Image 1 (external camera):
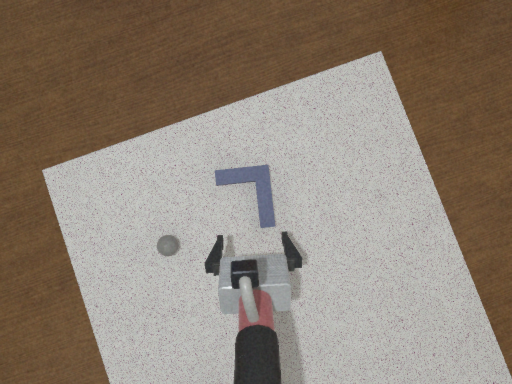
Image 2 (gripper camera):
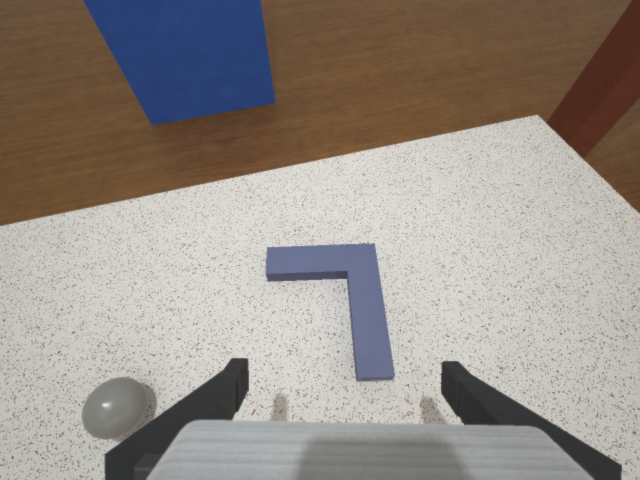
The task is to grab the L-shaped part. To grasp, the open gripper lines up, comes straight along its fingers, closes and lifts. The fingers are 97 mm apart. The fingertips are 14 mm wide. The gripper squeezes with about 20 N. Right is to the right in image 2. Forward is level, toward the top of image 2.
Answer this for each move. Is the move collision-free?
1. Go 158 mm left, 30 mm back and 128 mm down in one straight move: No.
